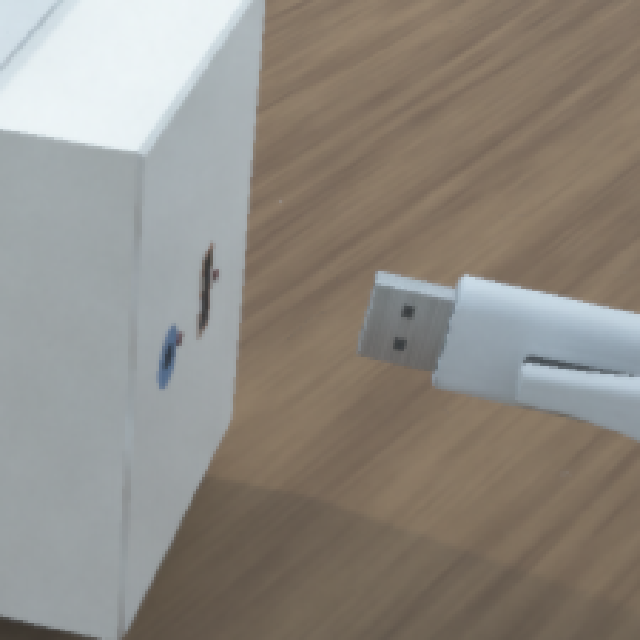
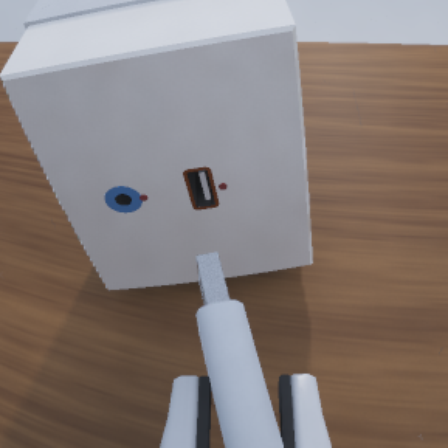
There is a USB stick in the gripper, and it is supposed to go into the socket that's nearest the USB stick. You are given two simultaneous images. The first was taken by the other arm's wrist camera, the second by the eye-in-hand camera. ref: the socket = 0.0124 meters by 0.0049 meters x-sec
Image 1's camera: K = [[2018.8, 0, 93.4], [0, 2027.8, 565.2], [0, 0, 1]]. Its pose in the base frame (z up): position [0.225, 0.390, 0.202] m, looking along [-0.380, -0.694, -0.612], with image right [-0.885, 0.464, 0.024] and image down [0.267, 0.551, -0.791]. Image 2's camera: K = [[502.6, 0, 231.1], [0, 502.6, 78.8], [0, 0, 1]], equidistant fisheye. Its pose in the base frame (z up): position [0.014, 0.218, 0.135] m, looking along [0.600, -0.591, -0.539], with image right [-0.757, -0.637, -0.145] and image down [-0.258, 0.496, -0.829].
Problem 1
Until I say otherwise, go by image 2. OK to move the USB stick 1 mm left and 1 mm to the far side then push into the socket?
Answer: No. Tilt the USB stick's tail end 8.7 degrees left and 6.0 degrees to the near side, pivoting on its tip. Twist it 7.1 degrees counterclockwise, as seen from its tail end. Then make that move, and guide it straight in.
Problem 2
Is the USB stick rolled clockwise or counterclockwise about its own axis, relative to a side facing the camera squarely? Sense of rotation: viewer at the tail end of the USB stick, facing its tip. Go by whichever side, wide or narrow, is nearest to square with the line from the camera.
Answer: clockwise
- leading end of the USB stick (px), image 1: (366, 313)
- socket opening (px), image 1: (205, 291)
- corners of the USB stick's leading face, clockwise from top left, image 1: (377, 270), (375, 282), (356, 355), (357, 343)
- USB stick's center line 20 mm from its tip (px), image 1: (499, 343)
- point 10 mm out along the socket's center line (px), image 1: (270, 303)
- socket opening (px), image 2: (201, 189)
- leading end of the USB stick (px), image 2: (208, 267)
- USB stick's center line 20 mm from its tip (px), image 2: (229, 355)
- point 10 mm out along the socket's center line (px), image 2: (202, 219)
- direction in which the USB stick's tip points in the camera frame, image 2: [-0.22, -0.61, 0.76]
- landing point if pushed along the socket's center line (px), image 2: (204, 186)
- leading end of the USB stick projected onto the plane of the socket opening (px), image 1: (207, 283)
